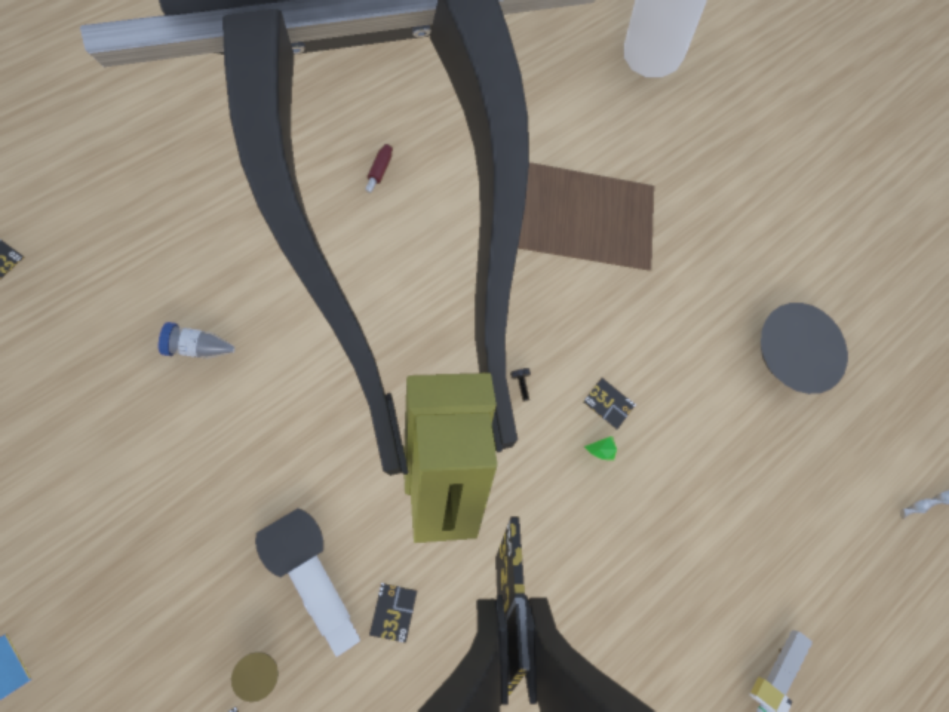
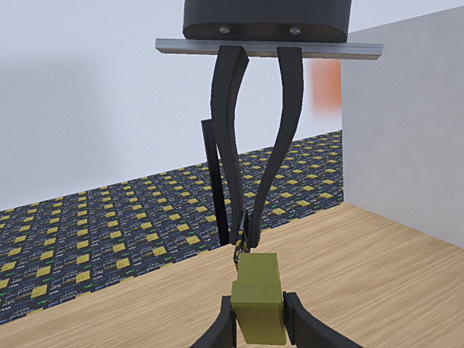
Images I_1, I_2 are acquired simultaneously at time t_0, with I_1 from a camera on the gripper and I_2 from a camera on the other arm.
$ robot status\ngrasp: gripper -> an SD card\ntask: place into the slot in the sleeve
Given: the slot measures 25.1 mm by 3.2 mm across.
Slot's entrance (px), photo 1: [452, 508]
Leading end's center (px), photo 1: [506, 537]
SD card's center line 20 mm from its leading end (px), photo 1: [511, 624]
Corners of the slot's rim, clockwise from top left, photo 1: [449, 484], [463, 483], [454, 530], [441, 531]
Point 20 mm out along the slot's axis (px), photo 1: [461, 594]
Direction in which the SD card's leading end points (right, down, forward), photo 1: [-0.02, -0.78, 0.63]
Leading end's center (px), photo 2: [238, 271]
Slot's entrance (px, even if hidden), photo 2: [262, 274]
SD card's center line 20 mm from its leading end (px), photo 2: [245, 239]
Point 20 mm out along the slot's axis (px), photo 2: [263, 240]
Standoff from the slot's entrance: 5.4 mm
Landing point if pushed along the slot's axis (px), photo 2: [237, 281]
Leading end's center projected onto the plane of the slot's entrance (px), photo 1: [503, 516]
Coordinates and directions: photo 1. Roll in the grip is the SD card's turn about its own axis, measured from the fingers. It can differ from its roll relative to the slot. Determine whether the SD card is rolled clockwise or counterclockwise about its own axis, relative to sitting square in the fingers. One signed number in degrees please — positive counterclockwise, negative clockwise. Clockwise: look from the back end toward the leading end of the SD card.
-8
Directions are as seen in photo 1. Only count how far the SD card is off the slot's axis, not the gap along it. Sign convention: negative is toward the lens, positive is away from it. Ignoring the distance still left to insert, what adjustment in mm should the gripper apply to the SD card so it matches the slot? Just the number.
-8.4
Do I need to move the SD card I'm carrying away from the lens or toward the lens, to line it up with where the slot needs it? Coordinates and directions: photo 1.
I need to move it toward the lens.
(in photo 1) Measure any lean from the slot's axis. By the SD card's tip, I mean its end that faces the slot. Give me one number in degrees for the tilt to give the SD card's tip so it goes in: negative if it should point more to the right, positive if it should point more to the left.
+6°
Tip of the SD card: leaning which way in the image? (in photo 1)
Right
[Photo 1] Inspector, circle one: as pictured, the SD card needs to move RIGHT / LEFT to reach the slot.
Left
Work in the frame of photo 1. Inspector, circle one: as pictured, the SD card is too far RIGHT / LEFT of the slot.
Right
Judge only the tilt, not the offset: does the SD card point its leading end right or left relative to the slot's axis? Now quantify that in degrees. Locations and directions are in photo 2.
6 deg left
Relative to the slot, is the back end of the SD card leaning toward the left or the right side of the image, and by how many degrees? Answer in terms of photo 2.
Toward the right side, 6 degrees
